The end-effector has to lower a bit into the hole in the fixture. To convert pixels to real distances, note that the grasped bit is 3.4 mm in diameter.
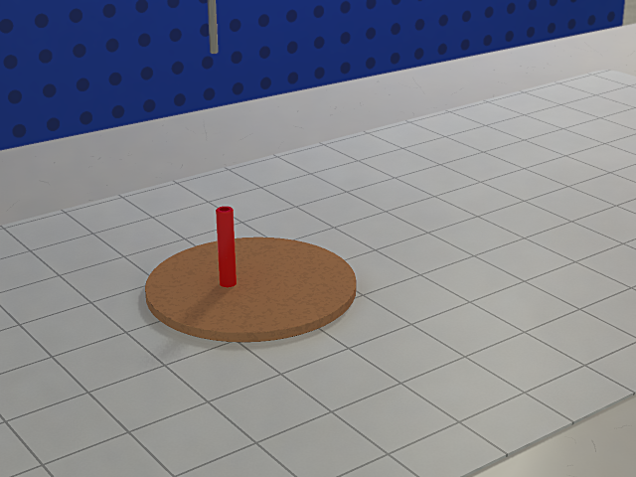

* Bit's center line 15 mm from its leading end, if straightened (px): x=212, y=16
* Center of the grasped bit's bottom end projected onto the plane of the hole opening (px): x=221, y=209
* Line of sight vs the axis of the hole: 67 deg
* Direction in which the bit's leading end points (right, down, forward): [0.01, 0.91, 0.42]
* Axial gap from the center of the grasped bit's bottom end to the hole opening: 68.7 mm
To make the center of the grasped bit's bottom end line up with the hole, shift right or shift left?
Right
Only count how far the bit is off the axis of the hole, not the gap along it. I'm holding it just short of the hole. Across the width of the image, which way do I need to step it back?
To the right.
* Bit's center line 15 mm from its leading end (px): x=212, y=16
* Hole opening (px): x=224, y=209
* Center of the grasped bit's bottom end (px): x=214, y=52
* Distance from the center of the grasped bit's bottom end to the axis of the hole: 1.1 mm
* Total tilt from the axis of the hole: 0 deg
